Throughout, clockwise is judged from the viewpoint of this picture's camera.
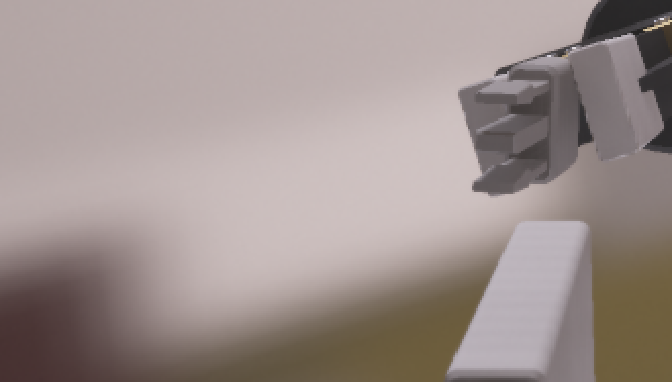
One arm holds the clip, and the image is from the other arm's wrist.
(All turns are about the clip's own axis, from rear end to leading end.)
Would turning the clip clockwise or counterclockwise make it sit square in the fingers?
counterclockwise
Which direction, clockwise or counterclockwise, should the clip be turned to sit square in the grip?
counterclockwise
